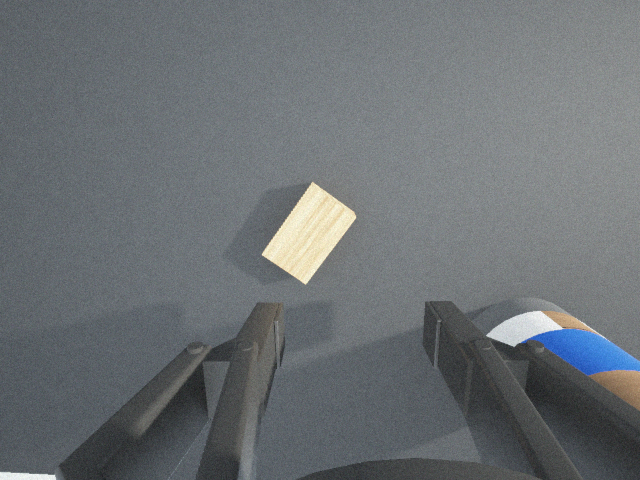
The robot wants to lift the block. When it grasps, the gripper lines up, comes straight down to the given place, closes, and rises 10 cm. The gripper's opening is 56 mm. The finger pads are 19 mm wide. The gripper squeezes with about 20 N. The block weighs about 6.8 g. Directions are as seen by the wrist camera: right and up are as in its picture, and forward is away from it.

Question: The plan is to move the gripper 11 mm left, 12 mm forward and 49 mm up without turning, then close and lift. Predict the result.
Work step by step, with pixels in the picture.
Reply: Open fingertips: (261, 206) and (389, 205)
Their height above the table: 7 mm
Way in: clear.
The fingers overlap it by 6 mm from their tips.
Width at the pads: 32 mm
Once gripped, the pads press on it about 10° from head-on.
Weight: about 6.8 g
Center of mass: (309, 232), 12 mm horizontally from the middle of where it's gripped
The pads can hold that.
Answer: It's held firmly, and lifts cleanly.
